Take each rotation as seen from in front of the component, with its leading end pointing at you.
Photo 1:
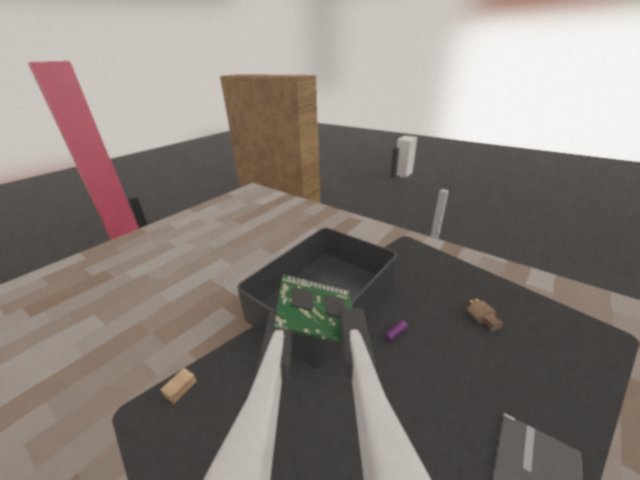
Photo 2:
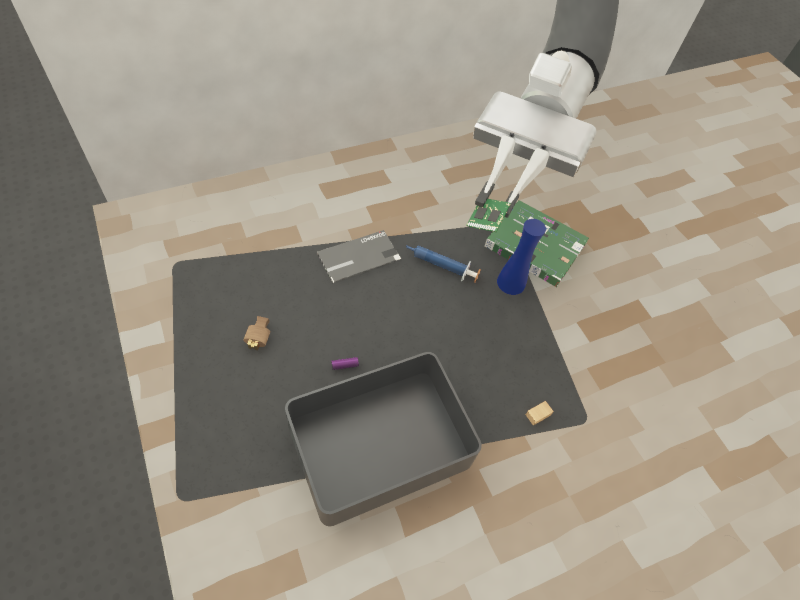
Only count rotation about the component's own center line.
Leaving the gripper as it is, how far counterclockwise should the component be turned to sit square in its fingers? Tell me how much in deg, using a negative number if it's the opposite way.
-17

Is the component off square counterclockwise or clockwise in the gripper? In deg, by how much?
counterclockwise, 17°

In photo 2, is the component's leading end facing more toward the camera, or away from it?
toward
